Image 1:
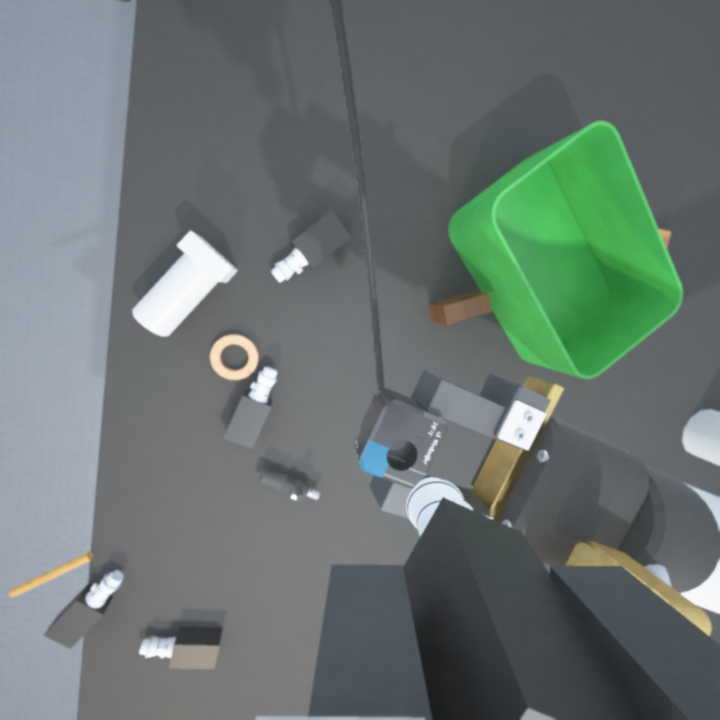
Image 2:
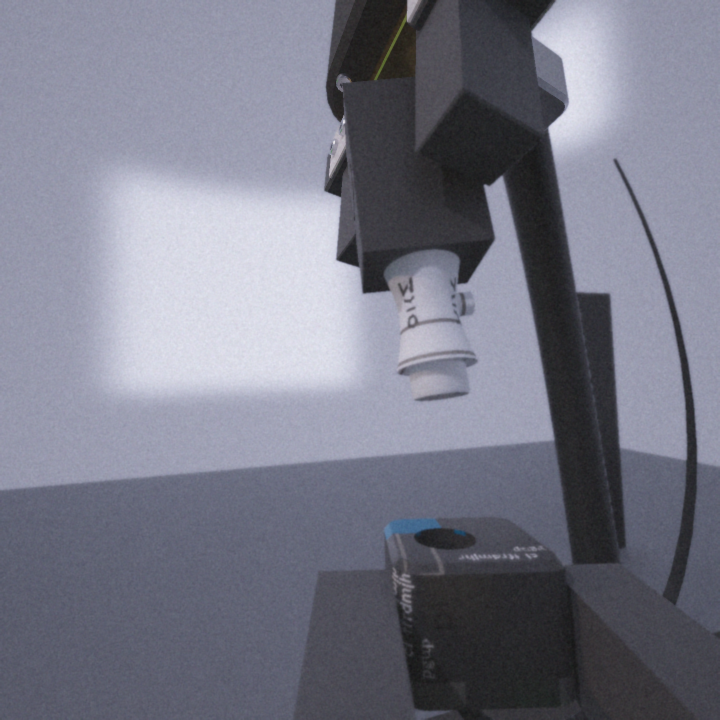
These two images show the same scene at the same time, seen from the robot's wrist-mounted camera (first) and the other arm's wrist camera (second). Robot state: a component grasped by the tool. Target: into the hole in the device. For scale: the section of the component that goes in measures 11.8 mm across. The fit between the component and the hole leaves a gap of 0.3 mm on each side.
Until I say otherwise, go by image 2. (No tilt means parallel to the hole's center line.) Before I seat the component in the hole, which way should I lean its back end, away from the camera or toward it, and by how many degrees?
Toward the camera, by 5 degrees.
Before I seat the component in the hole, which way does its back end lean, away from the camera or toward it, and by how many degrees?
Away from the camera, by 5 degrees.
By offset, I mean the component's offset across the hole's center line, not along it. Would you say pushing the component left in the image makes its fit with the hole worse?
No
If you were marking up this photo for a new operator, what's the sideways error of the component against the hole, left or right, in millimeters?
Right, 1 mm
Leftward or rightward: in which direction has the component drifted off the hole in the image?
Rightward
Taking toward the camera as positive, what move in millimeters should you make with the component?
-2 mm
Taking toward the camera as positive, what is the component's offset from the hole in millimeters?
2 mm
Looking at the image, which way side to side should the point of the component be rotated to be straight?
Left
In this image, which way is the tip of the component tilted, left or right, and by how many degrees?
Right, 6 degrees
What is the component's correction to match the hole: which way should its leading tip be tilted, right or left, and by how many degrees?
Left, 6 degrees
